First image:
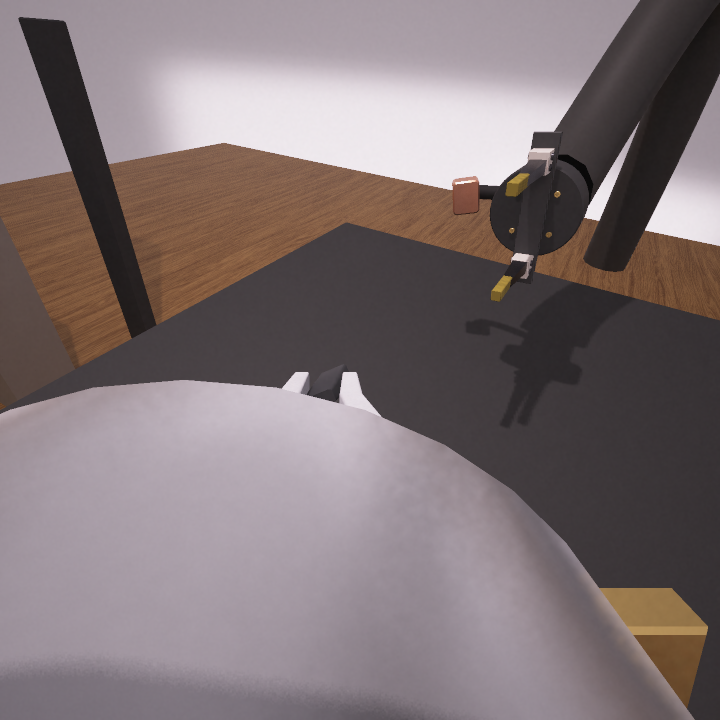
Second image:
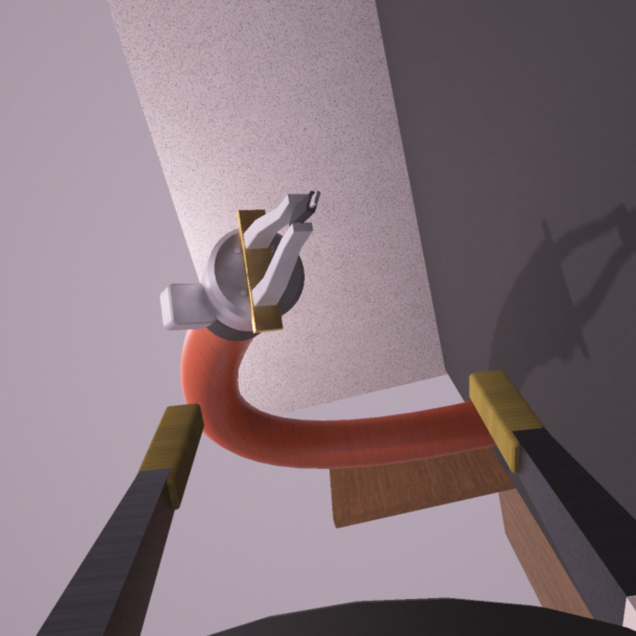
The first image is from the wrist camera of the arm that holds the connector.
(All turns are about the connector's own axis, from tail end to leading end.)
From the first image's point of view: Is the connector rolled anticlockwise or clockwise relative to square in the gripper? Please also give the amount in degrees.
24 degrees anticlockwise
